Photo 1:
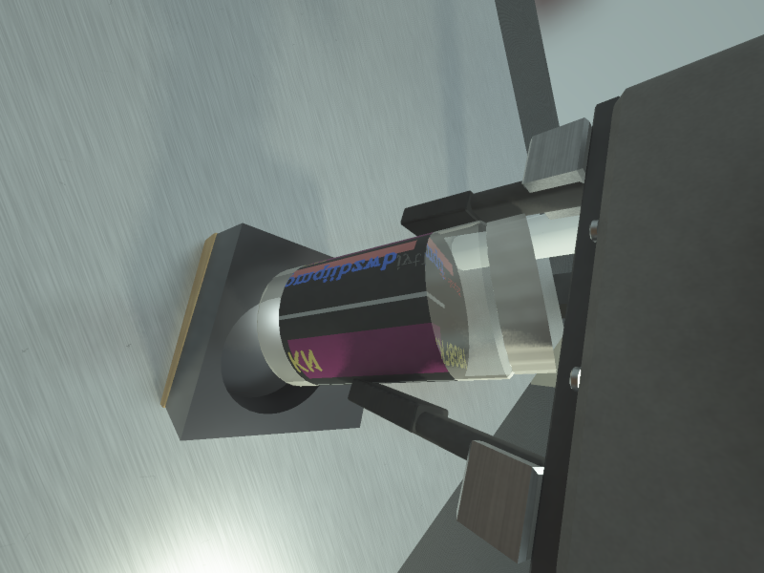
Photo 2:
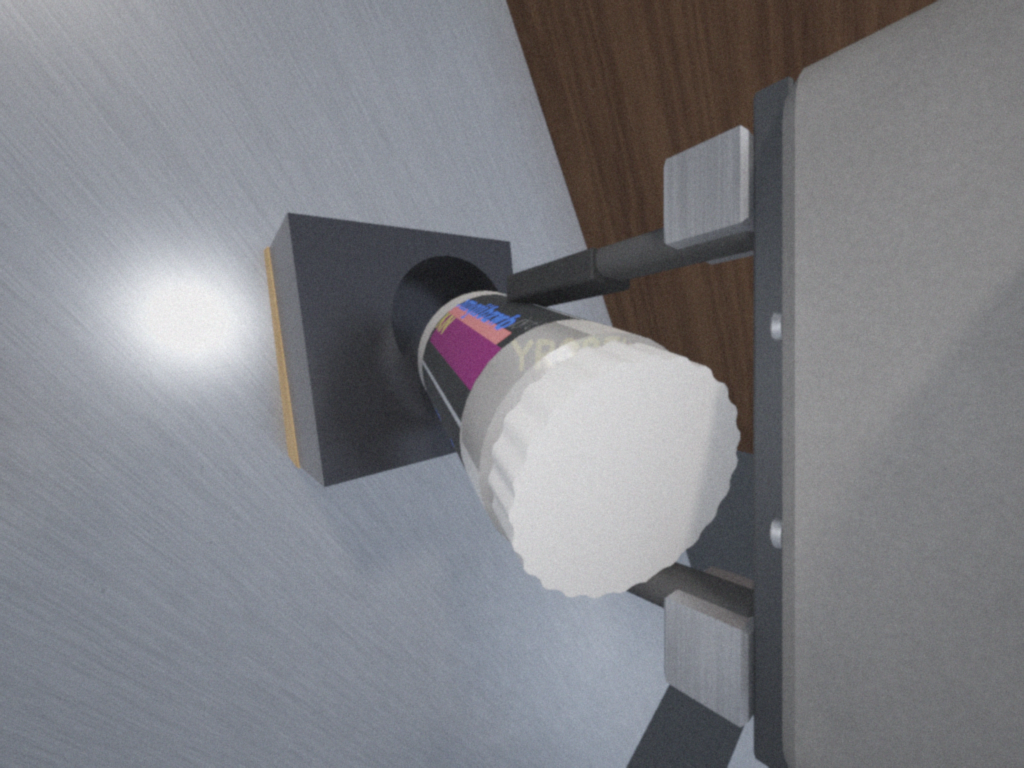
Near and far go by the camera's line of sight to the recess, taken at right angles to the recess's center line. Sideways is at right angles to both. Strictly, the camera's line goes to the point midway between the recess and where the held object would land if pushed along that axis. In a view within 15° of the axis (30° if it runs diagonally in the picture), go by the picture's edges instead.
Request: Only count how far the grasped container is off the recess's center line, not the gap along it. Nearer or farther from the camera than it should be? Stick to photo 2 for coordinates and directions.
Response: farther

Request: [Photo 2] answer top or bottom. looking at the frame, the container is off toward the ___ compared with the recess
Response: bottom

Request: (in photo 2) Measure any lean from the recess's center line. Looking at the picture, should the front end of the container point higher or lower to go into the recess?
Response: lower

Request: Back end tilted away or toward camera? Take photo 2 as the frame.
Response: toward

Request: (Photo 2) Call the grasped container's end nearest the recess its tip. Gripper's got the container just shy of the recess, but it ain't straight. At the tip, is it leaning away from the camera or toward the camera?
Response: Away

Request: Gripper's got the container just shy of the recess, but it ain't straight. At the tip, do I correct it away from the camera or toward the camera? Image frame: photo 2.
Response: Toward
